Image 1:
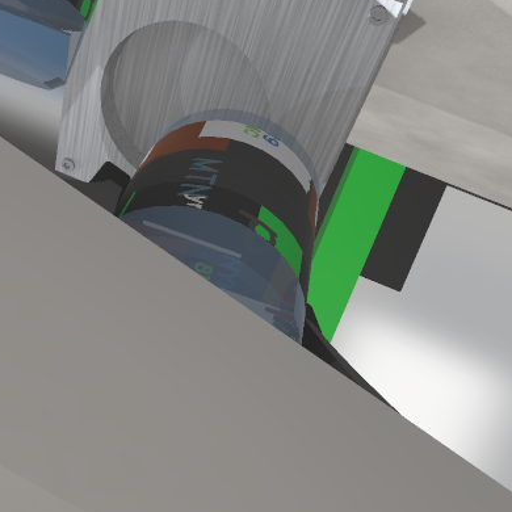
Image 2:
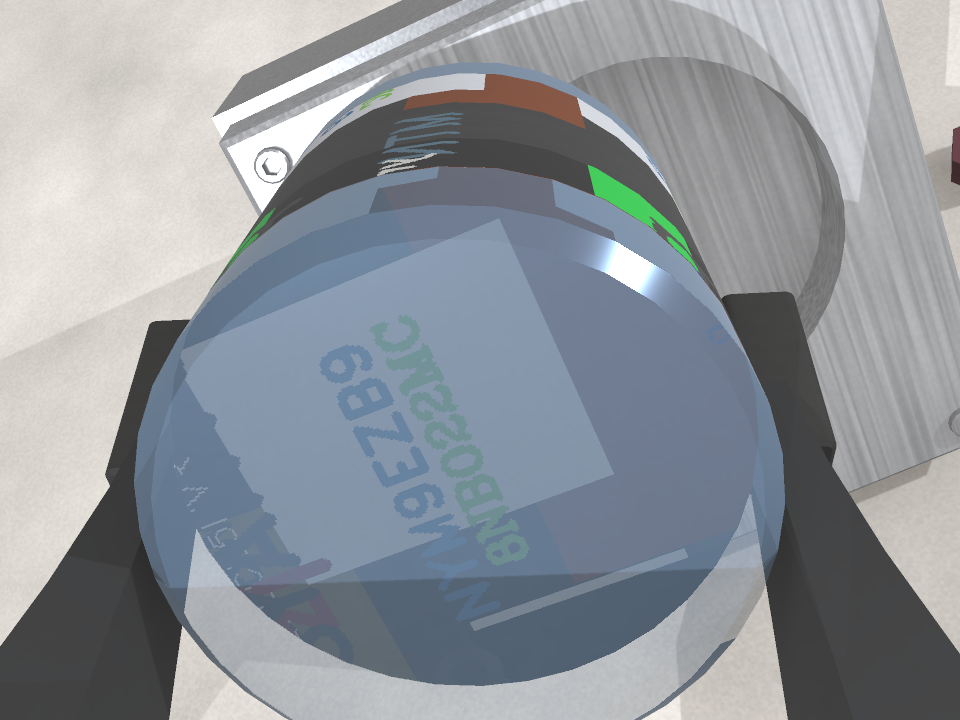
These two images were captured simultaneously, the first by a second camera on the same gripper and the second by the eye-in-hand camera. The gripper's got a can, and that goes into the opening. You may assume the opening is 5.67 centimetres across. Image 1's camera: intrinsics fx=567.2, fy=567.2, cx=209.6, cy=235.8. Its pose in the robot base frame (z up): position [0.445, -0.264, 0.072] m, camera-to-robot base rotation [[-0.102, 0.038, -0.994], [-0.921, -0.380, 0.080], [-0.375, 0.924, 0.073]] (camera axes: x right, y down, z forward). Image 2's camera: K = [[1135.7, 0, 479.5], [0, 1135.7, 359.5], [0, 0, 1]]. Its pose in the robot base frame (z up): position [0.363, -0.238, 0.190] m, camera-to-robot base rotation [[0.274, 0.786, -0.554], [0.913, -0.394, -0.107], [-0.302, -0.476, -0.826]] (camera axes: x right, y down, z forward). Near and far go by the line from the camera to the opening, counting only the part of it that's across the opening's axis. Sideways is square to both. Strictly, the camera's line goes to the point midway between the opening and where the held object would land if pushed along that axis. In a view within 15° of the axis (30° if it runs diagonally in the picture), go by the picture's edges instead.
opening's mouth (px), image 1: [182, 113]
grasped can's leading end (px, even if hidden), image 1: [231, 188]
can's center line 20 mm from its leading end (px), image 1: [217, 224]
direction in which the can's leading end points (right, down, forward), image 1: [0.22, -0.58, 0.78]
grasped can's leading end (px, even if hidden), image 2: [477, 265]
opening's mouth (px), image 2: [654, 254]
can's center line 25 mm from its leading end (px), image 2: [471, 337]
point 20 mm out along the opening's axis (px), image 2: [685, 303]
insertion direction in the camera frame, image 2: [-0.07, -0.40, 0.91]
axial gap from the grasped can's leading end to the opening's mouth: 9.7 mm
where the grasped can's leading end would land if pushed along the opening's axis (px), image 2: [472, 243]
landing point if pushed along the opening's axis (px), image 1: [238, 174]

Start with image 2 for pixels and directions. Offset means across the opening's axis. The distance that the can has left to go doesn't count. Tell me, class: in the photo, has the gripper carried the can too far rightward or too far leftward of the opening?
It has carried it too far leftward.

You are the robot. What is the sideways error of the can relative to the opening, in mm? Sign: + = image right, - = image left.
-23.4 mm

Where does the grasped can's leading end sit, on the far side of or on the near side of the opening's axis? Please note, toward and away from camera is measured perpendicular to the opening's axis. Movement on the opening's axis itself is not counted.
near side

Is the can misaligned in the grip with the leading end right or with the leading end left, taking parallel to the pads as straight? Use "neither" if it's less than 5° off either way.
neither

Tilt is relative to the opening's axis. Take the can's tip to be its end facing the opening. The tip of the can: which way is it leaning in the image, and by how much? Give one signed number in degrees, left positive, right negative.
-5°

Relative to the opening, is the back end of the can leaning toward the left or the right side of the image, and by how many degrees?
Toward the left side, 5 degrees

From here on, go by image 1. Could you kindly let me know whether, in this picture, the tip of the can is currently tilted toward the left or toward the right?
The tip is tilted toward the left.
